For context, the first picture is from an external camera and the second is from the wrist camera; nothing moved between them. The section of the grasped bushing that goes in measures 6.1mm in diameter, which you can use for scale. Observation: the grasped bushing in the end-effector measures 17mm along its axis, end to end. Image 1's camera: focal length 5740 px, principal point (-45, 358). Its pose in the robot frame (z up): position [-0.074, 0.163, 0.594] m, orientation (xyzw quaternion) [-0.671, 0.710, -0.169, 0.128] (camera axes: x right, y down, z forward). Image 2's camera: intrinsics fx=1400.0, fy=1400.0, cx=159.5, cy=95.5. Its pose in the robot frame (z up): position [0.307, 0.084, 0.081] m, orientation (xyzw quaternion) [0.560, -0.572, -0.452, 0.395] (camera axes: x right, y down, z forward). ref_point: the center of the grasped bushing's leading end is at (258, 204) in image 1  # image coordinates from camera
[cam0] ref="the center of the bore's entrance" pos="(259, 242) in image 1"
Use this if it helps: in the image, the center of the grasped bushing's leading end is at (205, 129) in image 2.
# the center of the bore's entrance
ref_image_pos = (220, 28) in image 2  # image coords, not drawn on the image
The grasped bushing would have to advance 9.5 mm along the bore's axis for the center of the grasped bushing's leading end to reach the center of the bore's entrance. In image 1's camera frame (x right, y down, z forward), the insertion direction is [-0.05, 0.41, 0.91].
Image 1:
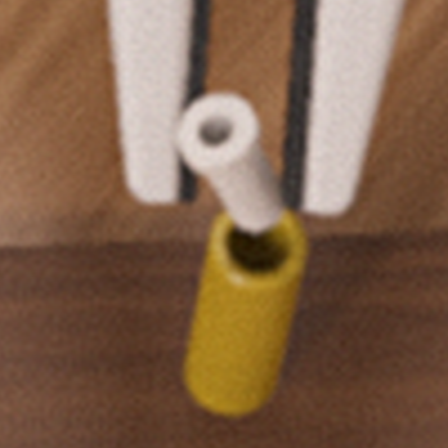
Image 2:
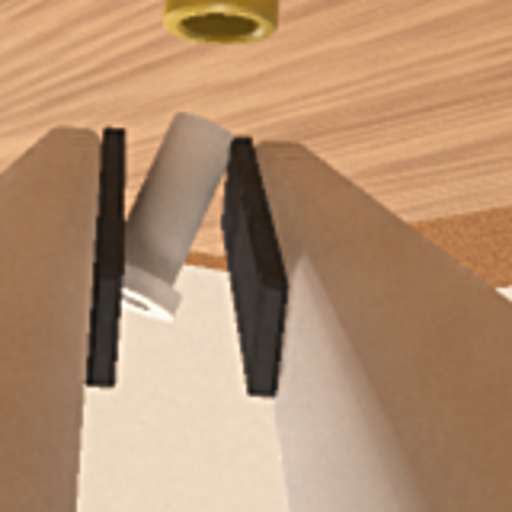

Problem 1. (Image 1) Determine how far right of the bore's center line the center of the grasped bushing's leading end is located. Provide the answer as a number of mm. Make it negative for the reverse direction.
-0.9
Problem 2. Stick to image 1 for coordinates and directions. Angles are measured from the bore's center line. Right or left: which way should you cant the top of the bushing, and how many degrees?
Right, 21 degrees
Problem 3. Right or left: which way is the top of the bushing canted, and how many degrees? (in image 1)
Left, 21 degrees
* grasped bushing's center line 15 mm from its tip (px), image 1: (220, 138)
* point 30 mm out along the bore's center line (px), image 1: (286, 116)
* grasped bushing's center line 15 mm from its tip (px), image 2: (136, 282)
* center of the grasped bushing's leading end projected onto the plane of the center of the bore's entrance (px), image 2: (210, 28)
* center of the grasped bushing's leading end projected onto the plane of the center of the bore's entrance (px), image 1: (250, 242)
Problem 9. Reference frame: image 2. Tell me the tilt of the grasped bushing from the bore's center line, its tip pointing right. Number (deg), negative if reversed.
21
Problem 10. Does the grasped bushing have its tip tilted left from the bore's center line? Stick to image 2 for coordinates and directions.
no
